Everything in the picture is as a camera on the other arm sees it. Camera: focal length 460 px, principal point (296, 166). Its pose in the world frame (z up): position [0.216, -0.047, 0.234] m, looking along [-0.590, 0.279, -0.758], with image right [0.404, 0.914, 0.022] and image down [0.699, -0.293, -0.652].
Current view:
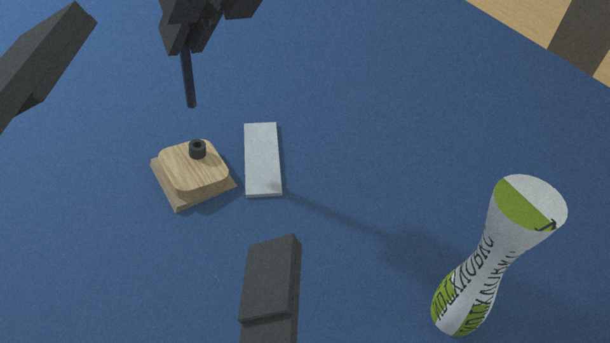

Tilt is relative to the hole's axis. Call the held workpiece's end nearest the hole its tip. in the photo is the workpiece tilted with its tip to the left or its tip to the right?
right
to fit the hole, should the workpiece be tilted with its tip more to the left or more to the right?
left
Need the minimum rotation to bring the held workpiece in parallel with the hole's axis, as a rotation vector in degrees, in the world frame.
[-5, -1, 0]
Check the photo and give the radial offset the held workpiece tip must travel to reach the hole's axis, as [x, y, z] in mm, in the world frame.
[6.1, 1.1, 0.0]
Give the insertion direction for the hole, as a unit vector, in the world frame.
[0.02, -0.13, -0.99]
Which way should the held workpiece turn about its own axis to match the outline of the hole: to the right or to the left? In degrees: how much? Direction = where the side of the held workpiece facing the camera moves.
Unclear from this view: probably between 30.0° left and 6.0° right. I'd look again from closer, or from another side.
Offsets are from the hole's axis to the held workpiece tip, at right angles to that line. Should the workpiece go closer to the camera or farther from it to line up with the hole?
Closer
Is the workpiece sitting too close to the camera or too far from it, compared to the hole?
Too far
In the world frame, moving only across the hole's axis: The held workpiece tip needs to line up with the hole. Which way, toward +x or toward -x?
+x
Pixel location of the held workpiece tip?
(191, 106)
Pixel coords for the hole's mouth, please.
(197, 144)
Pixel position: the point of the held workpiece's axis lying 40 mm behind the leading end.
(184, 49)
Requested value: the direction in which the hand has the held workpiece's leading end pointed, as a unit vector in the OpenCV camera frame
[-0.07, 0.67, 0.74]
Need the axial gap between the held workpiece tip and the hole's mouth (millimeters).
27.0 mm
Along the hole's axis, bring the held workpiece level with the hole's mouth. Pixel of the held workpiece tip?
(192, 138)
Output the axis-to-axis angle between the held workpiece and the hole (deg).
4.6°
